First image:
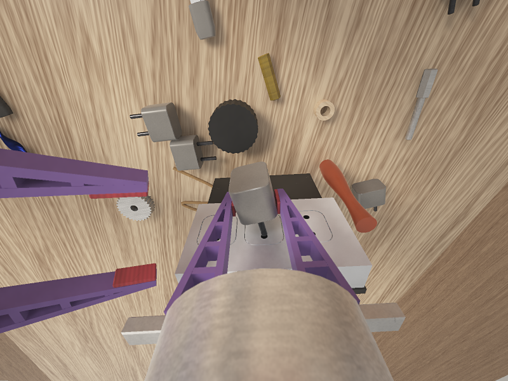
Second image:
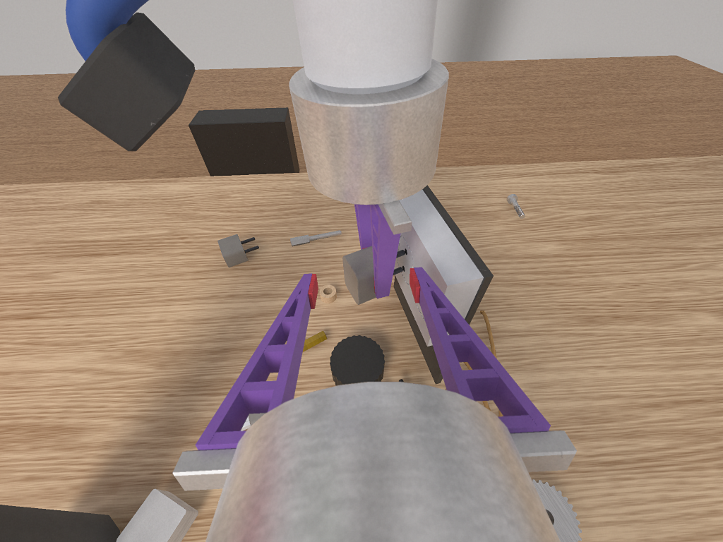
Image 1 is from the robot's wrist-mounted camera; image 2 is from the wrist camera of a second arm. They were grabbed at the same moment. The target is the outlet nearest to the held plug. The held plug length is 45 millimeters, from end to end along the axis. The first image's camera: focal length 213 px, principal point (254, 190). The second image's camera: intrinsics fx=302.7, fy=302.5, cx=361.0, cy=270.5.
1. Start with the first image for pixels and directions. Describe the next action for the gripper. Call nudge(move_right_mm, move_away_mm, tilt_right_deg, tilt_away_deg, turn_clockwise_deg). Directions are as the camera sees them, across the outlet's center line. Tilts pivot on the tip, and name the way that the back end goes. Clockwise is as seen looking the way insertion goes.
nudge(-0.2, -0.2, 11, 0, 1)
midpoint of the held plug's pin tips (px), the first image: (263, 225)
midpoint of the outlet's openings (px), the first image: (263, 227)
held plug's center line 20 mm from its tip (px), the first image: (257, 205)
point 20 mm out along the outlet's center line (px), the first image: (262, 206)
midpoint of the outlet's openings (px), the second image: (404, 260)
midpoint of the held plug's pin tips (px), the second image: (402, 260)
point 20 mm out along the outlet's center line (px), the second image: (380, 265)
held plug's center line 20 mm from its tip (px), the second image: (380, 269)
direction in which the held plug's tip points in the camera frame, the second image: [0.90, -0.34, 0.28]
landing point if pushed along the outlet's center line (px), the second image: (404, 260)
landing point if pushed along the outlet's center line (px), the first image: (263, 227)

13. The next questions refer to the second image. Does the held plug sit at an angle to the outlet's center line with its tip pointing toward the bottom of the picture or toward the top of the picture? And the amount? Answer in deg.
9 degrees up
